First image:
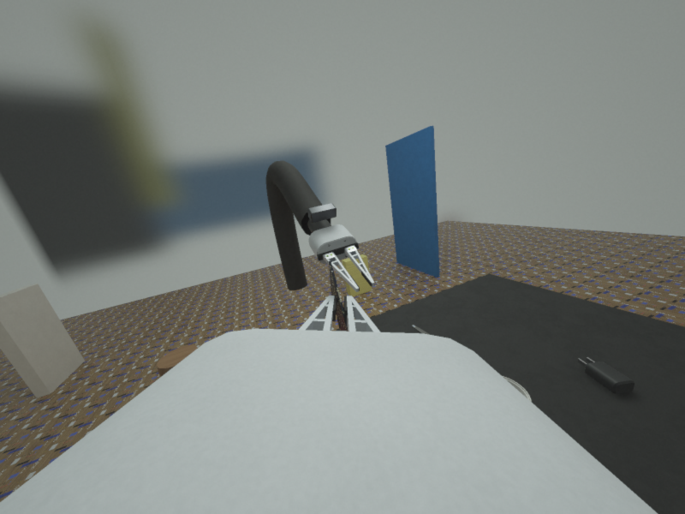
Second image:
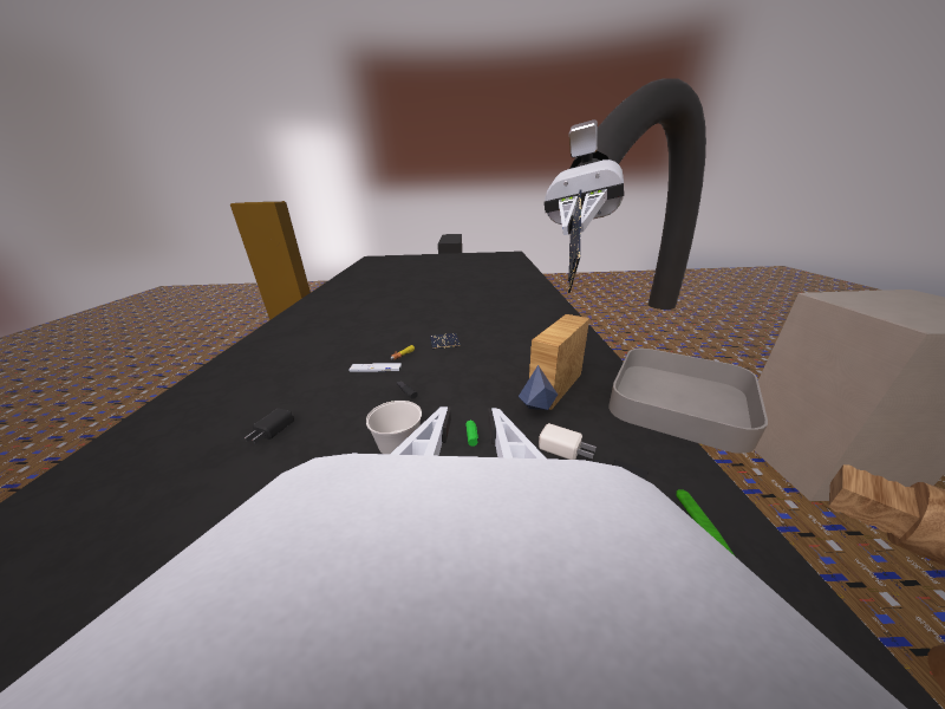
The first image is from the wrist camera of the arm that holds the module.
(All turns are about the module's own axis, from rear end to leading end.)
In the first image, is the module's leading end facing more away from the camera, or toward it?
away

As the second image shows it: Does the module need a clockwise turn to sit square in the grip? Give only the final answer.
no
